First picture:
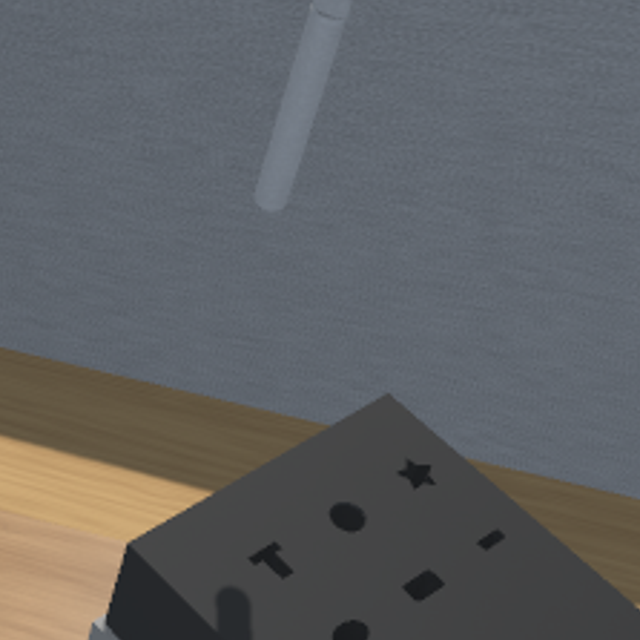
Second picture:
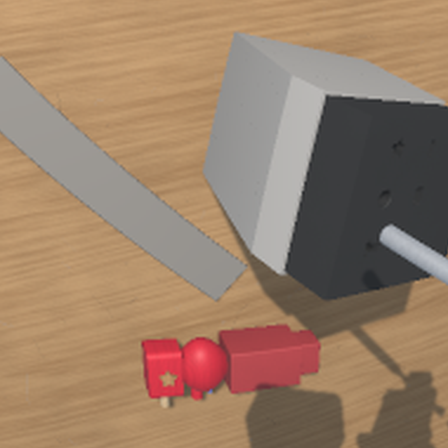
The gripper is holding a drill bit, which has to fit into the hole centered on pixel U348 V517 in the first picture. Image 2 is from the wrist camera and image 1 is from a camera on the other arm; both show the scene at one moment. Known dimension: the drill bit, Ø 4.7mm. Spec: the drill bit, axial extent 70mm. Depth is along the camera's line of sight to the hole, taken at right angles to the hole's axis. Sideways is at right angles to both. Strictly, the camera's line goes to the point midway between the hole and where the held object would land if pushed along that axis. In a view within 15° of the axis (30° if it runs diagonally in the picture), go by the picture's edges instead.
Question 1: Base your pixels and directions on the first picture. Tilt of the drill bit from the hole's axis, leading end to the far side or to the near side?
far side
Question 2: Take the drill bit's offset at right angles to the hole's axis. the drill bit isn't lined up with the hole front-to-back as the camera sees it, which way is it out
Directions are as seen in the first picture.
back, away from the camera
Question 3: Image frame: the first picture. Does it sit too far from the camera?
Yes.
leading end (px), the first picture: (269, 201)
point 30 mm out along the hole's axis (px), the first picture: (416, 367)
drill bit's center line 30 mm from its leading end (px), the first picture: (326, 18)
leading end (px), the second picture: (385, 233)
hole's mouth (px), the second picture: (384, 199)
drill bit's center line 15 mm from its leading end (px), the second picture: (438, 266)
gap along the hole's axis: 29.9 mm
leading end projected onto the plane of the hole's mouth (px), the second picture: (299, 182)
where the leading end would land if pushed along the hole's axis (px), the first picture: (220, 357)
